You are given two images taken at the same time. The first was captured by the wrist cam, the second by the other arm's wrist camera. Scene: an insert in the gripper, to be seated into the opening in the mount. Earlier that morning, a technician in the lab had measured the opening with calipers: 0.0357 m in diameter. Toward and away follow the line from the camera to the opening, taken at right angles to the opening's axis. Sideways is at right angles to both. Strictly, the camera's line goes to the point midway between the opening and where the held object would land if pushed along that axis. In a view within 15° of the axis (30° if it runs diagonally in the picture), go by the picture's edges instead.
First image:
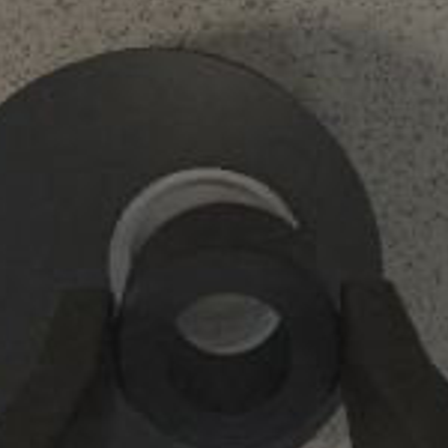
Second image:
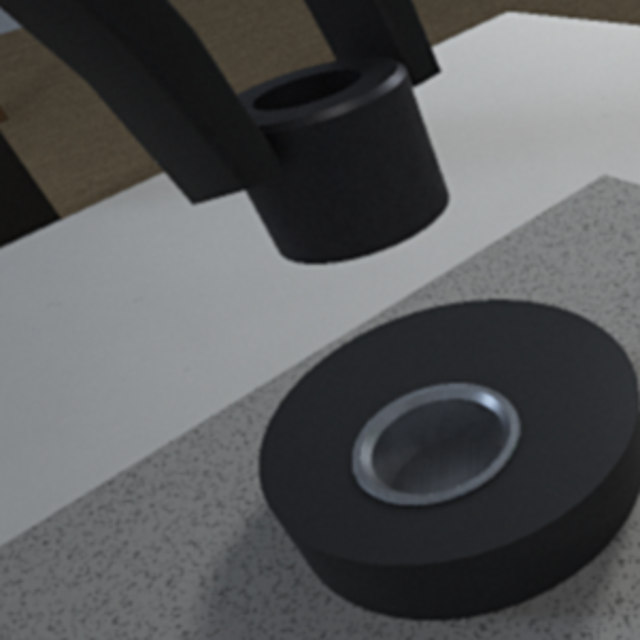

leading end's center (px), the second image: [364, 218]
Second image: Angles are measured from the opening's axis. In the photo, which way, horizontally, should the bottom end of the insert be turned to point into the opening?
Left
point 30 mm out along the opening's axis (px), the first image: [206, 297]
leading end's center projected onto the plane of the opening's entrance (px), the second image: [453, 457]
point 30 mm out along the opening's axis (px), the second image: [401, 349]
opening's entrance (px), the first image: [207, 265]
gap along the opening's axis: 67 mm
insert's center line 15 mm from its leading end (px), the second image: [329, 140]
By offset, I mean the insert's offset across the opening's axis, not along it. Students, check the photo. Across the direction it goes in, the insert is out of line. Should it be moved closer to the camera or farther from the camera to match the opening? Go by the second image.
Farther
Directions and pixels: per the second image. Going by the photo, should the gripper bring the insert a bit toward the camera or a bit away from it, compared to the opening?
A bit away from the camera, 9 mm.
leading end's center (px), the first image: [226, 301]
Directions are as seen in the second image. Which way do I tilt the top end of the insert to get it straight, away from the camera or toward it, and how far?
Toward the camera, 4 degrees
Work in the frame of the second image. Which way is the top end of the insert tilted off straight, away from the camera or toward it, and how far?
Away from the camera, 4 degrees
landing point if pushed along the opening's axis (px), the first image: [224, 226]
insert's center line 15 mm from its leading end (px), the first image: [227, 333]
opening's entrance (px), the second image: [436, 438]
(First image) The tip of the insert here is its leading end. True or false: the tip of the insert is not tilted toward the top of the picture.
False
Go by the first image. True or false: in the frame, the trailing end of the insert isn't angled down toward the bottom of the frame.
False
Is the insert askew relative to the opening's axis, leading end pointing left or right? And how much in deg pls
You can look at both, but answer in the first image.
0°
